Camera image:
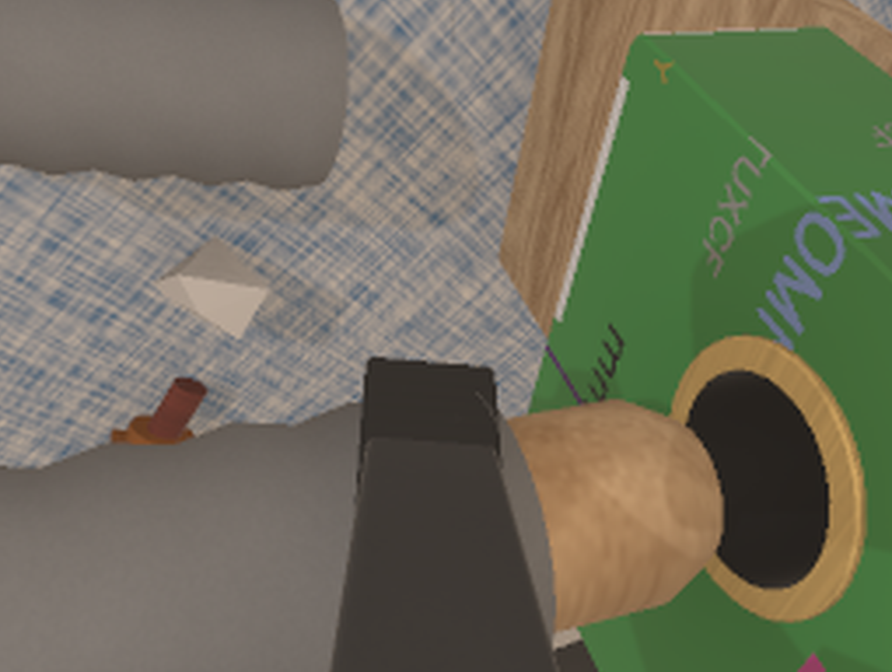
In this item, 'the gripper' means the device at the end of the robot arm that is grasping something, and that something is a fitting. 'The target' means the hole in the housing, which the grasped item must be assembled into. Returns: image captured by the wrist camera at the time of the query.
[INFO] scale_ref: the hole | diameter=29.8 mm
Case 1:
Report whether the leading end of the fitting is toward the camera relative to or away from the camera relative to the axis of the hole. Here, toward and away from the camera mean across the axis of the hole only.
away
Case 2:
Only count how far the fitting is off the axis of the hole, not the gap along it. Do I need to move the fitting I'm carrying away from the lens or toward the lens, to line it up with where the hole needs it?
I need to move it toward the lens.
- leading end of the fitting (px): (674, 493)
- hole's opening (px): (748, 480)
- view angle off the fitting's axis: 58°
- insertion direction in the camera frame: [0.94, -0.17, 0.29]
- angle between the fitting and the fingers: 71°
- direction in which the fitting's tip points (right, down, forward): [0.94, -0.18, 0.29]
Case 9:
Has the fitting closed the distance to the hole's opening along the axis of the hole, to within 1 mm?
no
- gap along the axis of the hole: 5 mm
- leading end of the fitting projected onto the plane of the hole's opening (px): (703, 486)
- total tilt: 1°
